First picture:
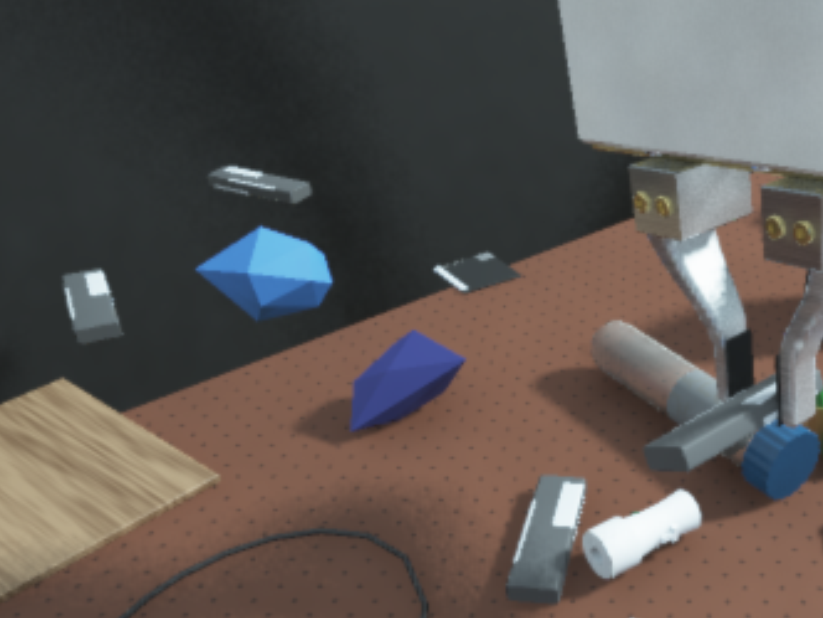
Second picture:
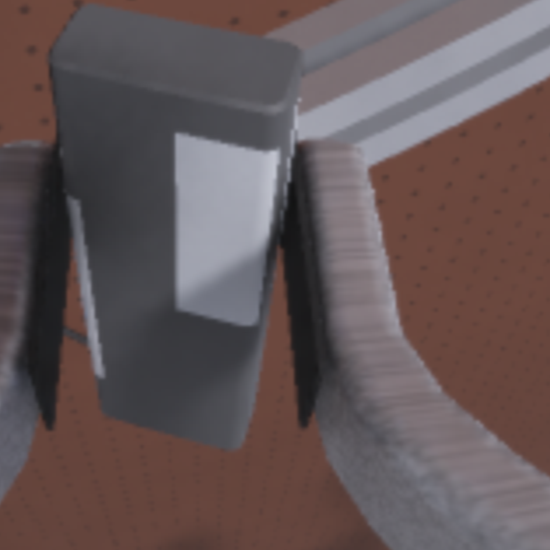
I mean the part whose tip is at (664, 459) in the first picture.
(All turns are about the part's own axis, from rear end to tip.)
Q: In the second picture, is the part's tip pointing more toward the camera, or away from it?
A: away
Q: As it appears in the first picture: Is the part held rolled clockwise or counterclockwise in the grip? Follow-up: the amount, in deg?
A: counterclockwise, 18 degrees
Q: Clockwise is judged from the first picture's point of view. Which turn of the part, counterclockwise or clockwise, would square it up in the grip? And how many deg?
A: clockwise, 18 degrees
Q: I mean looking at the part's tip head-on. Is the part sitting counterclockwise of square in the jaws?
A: yes
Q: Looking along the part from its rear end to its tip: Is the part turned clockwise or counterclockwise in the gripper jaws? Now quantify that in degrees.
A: clockwise, 18 degrees
